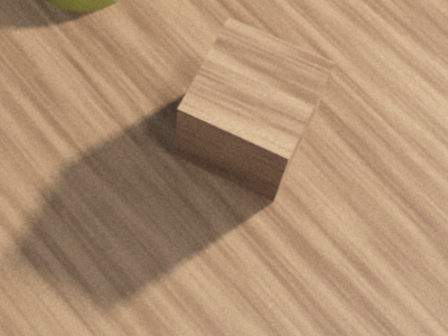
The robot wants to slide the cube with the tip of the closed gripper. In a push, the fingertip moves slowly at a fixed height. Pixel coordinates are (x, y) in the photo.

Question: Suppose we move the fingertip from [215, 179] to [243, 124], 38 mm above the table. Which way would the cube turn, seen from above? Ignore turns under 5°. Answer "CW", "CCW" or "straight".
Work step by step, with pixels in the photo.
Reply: In the photo, it goes mostly up.
The center of mass is at [251, 112]. Projected to the push's height, it's at [254, 101].
The push's line passes through the center of mass.
Pushing up, through the center of mass, slides it with almost no turn.
Answer: straight
